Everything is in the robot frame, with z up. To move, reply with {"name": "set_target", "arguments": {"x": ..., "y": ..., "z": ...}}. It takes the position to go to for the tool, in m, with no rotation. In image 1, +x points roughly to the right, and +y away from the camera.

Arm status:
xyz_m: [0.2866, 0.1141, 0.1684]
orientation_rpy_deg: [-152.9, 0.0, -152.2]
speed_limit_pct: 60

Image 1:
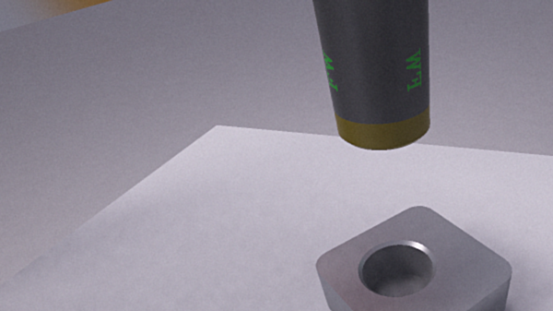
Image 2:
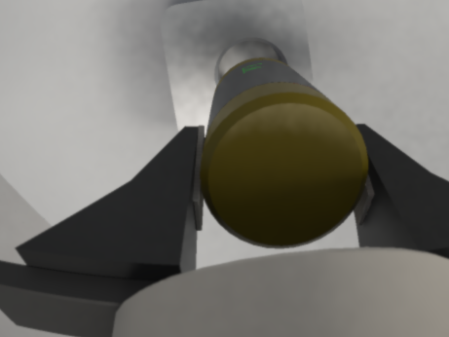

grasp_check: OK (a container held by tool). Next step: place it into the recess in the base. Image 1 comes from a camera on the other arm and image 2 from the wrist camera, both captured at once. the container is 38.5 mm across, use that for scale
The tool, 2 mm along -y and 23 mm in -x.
{"name": "set_target", "arguments": {"x": 0.2636, "y": 0.1121, "z": 0.1684}}
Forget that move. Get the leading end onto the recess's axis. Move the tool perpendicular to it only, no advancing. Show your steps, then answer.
Now at [0.2866, 0.1141, 0.1684]
Move by [-0.0006, -0.0010, 0.0000]
x: 0.2866 - 0.0006 = 0.2860
y: 0.1141 - 0.0010 = 0.1131
z: 0.1684 + 0.0000 = 0.1684
Final answer: {"name": "set_target", "arguments": {"x": 0.2860, "y": 0.1131, "z": 0.1684}}
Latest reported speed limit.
60%
